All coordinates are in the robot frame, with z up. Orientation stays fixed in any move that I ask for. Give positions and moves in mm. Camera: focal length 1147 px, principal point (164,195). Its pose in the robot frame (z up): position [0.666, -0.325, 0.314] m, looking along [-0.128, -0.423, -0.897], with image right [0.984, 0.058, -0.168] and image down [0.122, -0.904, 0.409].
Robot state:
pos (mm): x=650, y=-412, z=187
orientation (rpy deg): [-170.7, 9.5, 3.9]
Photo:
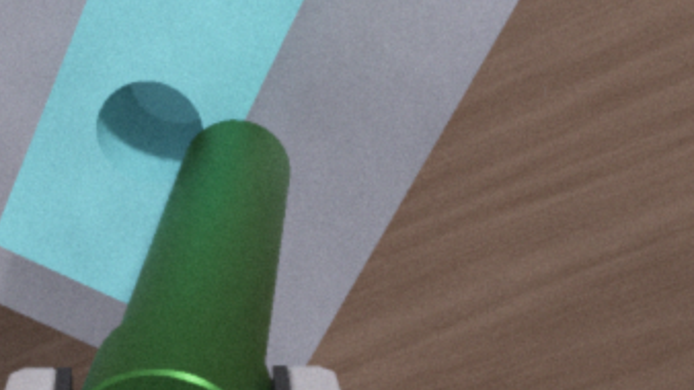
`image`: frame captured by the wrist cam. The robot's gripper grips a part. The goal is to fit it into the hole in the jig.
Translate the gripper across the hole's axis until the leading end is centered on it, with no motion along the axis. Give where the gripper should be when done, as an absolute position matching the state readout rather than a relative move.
x=632, y=-407, z=187

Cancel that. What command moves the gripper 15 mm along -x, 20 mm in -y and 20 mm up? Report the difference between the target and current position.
x=-15, y=-20, z=20

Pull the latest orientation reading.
[-170.7, 9.5, 3.9]
